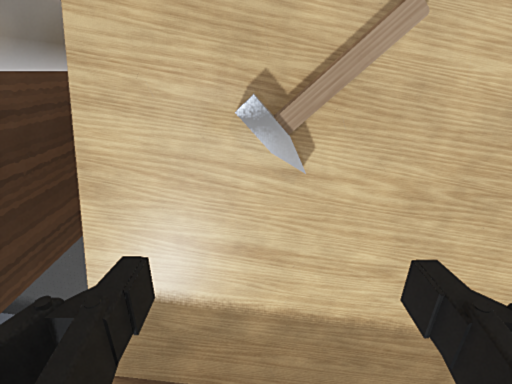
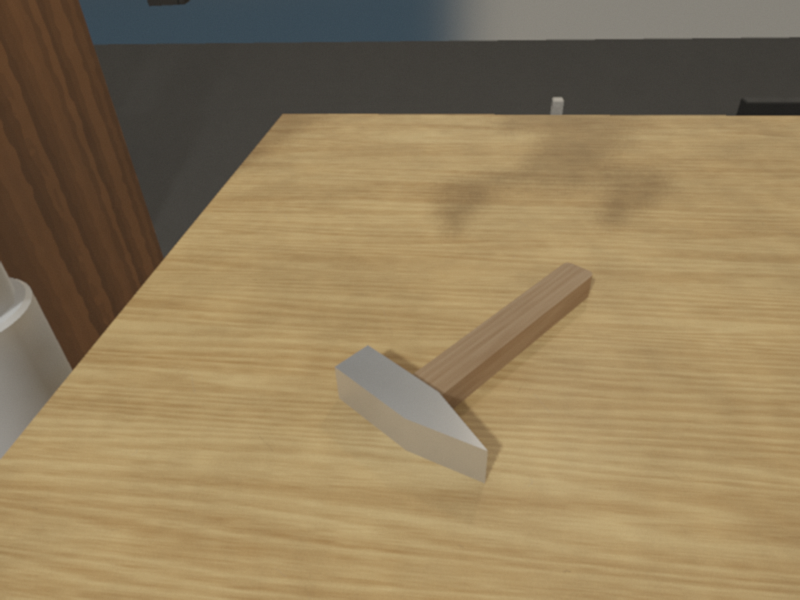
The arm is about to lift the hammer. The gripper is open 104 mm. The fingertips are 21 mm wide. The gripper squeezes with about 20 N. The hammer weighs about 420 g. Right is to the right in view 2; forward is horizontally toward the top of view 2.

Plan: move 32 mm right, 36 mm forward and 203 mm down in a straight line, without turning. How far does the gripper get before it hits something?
About 198 mm
